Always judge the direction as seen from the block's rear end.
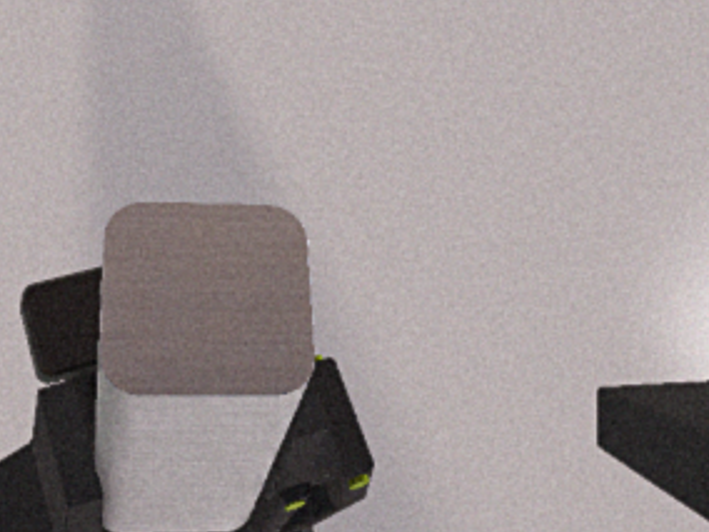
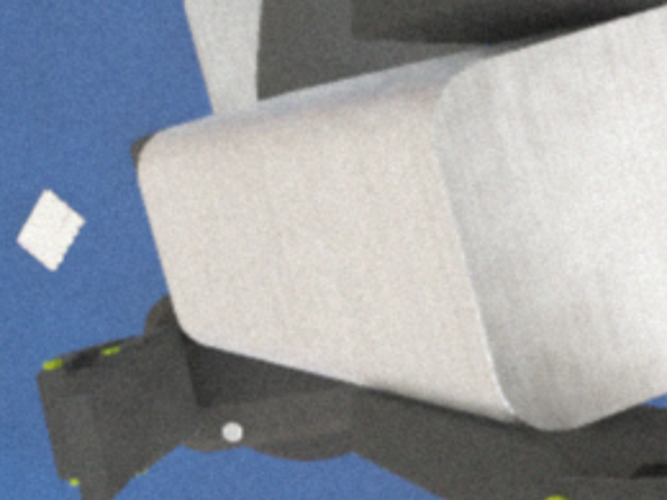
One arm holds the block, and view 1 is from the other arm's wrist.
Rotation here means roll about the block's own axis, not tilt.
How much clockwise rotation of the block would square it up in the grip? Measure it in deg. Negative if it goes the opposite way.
17
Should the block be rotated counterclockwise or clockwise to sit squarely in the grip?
clockwise
